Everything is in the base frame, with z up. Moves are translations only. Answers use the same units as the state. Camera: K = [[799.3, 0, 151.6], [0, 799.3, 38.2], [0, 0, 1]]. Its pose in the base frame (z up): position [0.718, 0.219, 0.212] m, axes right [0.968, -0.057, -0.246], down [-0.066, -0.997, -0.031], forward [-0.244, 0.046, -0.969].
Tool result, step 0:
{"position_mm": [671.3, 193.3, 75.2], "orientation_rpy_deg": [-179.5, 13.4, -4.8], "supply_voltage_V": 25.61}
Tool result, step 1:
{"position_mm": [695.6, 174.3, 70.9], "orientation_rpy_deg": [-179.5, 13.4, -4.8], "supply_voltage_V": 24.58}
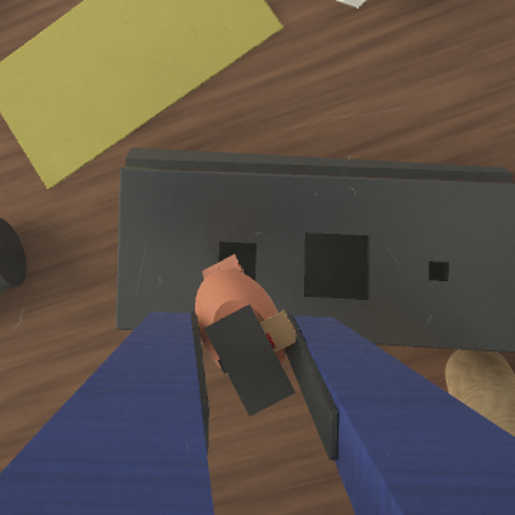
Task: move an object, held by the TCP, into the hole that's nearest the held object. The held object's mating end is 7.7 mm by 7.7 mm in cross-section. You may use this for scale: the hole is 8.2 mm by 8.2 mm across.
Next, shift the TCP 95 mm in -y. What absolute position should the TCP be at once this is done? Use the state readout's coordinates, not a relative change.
[695.6, 79.3, 70.9]
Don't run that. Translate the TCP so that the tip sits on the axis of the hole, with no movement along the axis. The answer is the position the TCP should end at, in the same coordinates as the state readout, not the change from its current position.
[697.9, 175.5, 70.6]
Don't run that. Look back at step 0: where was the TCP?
[671.3, 193.3, 75.2]
